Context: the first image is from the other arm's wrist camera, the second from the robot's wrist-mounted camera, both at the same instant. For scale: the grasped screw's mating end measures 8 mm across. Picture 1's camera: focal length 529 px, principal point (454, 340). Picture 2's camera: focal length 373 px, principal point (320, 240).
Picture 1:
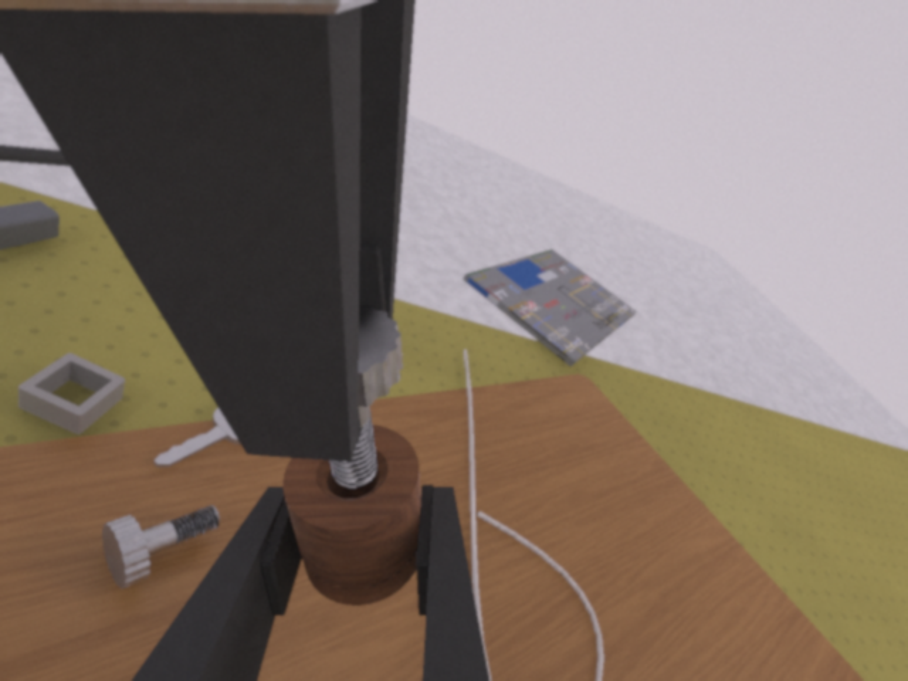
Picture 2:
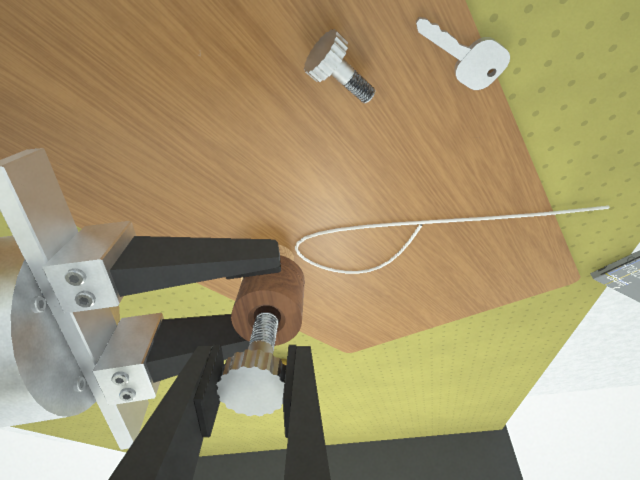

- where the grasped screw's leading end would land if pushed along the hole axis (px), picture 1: (355, 471)
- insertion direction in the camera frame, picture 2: [0.00, -0.46, 0.89]
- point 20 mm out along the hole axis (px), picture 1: (338, 385)
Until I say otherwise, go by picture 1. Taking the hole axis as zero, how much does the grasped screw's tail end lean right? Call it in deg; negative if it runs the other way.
-0.1
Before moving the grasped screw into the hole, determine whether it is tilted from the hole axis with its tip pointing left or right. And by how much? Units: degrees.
right, 0.1 degrees
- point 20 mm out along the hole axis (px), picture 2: (257, 364)
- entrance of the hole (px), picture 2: (266, 319)
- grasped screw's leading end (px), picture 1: (355, 470)
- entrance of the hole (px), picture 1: (352, 471)
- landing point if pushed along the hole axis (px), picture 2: (266, 320)
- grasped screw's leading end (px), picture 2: (266, 321)
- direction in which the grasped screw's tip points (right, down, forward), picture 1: [-0.01, 0.81, 0.59]
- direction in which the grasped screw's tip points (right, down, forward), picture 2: [0.01, -0.46, 0.89]
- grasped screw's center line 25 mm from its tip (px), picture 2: (254, 380)
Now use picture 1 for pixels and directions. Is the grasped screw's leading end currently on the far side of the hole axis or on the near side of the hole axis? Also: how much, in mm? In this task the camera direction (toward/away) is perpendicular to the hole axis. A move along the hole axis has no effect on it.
near side, 0.2 mm
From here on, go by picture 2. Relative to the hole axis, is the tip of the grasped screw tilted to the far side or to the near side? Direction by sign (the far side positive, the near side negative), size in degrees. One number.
0.0
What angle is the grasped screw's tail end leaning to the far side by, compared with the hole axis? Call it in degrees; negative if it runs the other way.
0.0
